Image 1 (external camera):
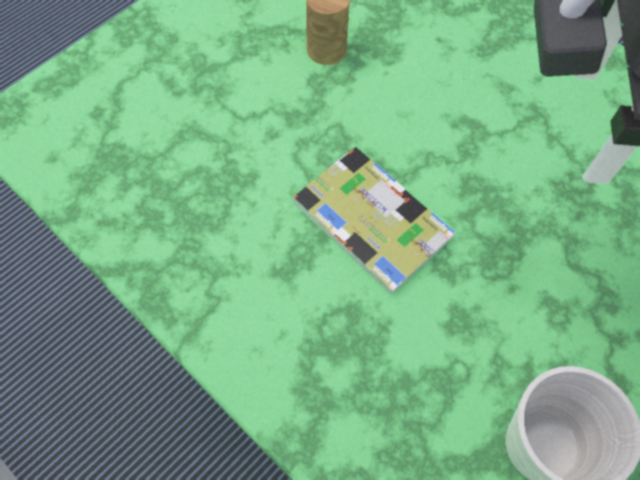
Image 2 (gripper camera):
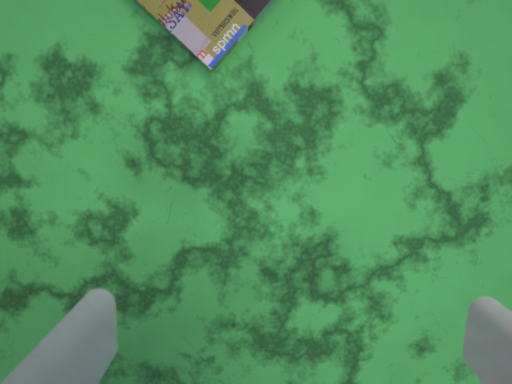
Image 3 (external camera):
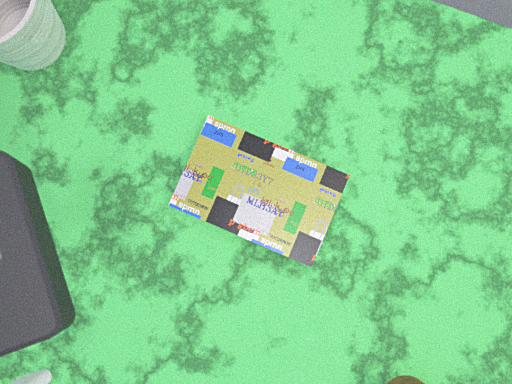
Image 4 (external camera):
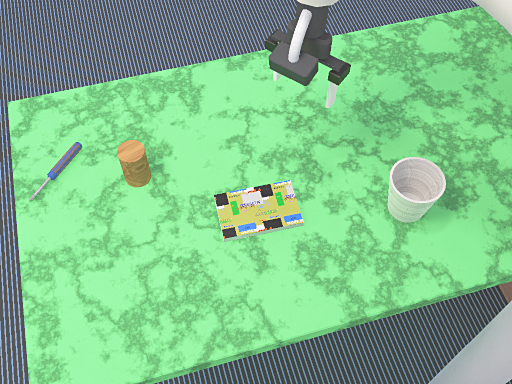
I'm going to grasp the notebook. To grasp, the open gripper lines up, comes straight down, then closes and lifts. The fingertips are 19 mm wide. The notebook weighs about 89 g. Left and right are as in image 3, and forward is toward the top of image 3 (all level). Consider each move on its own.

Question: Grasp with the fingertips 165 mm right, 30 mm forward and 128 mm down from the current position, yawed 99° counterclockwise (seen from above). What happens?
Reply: It slips out as the fingers close.

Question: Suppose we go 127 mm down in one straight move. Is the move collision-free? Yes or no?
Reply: Yes
